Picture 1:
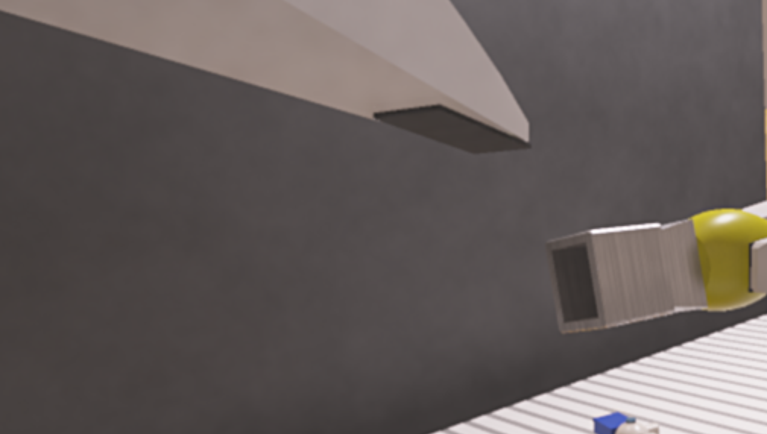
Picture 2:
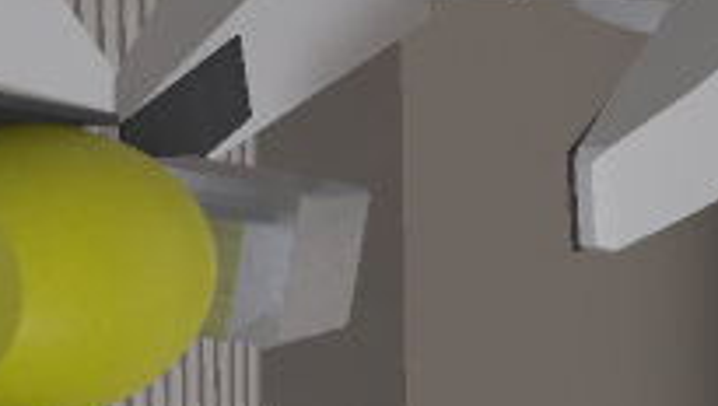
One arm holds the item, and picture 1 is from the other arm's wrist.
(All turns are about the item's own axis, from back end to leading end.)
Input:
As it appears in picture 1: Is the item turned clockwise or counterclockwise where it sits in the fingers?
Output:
counterclockwise
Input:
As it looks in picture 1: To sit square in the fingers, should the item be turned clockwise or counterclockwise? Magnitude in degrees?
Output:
11° clockwise
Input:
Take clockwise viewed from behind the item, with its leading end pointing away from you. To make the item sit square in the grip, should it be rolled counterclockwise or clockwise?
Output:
counterclockwise
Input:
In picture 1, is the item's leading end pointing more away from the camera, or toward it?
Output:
toward
